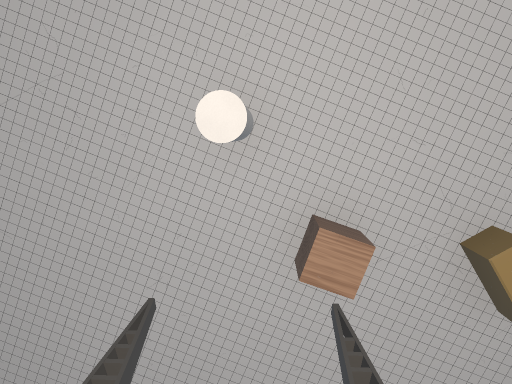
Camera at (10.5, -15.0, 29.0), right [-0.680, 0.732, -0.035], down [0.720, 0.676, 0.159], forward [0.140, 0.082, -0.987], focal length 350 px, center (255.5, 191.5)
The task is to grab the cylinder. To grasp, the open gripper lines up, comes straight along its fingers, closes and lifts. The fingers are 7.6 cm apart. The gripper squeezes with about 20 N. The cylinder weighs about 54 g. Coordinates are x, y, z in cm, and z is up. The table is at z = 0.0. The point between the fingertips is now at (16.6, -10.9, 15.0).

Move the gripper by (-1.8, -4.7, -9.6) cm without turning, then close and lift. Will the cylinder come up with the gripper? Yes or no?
No
